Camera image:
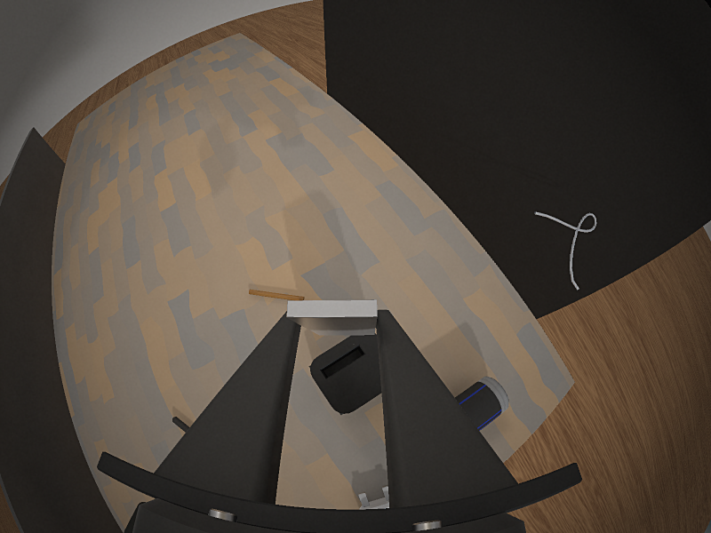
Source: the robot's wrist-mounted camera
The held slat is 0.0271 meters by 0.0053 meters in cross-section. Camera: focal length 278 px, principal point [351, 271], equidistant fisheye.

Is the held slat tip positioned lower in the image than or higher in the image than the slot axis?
Higher
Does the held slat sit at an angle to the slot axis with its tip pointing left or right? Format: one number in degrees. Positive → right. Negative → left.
4.7
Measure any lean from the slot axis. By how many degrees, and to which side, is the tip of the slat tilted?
4.7° to the right
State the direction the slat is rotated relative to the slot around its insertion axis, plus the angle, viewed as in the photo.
clockwise, 33.4°
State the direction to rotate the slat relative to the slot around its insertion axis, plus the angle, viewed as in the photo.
counterclockwise, 33.4°
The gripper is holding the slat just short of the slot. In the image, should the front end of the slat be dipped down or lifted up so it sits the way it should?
down
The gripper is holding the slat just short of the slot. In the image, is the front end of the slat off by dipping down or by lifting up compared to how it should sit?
up
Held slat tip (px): [346, 330]
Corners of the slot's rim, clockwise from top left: [320, 369], [359, 345], [364, 353], [326, 378]
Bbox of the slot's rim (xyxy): [320, 345, 364, 378]
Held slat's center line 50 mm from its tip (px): [333, 312]
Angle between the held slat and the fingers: 53.2 degrees
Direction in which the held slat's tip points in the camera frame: [0.07, 0.32, 0.95]
